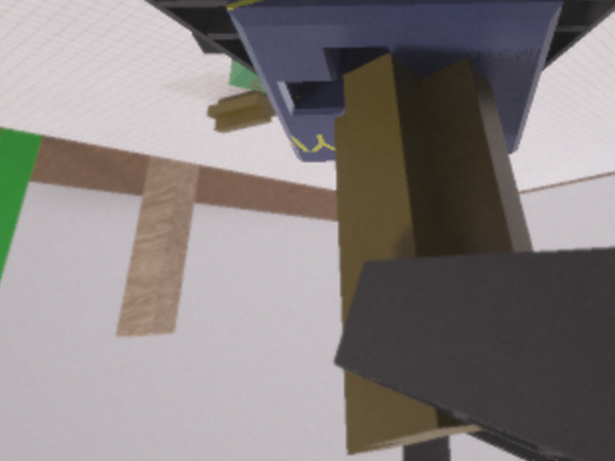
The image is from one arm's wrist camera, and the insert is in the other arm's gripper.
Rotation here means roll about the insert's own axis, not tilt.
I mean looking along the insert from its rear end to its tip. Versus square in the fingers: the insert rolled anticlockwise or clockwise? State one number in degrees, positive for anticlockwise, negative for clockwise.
30

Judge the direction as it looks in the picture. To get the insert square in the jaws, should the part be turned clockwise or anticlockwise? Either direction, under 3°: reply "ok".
Clockwise
